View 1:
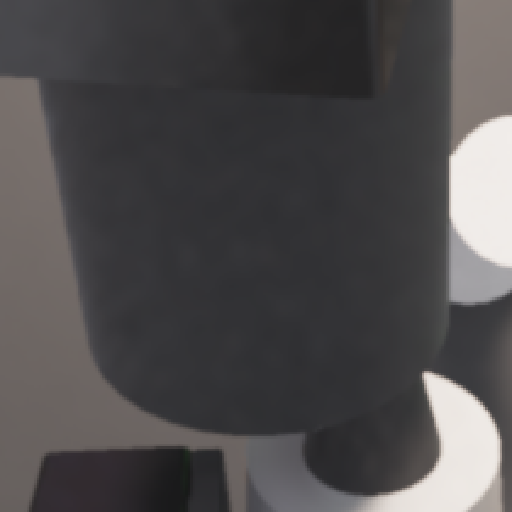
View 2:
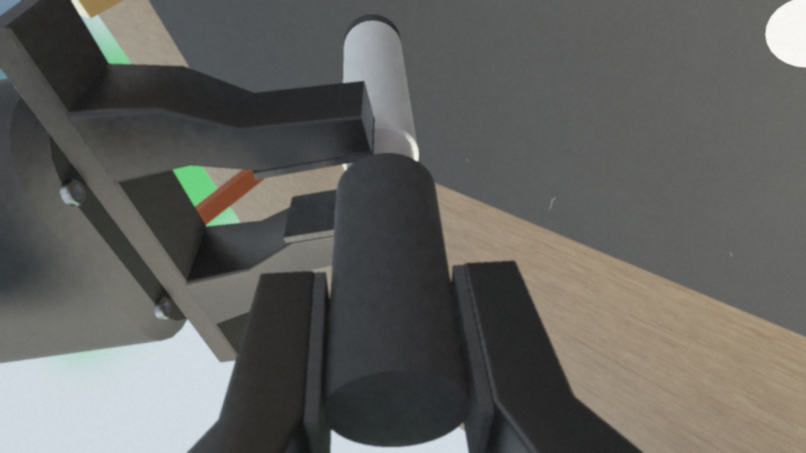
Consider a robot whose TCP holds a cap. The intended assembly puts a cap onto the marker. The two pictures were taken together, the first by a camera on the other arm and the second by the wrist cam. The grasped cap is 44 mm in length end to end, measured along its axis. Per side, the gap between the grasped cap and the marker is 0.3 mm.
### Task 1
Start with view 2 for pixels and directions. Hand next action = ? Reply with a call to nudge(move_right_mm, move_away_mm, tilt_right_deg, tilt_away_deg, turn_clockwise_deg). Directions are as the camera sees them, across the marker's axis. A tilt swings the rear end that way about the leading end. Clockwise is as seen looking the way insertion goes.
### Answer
nudge(-0.8, 5.2, 1, 0, 0)
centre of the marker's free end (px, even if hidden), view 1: (369, 341)
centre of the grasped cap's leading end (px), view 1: (270, 317)
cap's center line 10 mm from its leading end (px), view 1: (255, 151)
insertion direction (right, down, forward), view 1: [-0.01, 0.76, 0.64]
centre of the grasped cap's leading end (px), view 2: (386, 193)
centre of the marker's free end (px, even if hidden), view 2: (383, 212)
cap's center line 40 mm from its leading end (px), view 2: (395, 381)
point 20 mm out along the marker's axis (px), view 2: (388, 290)
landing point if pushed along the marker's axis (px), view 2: (386, 191)
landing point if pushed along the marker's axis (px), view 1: (270, 326)
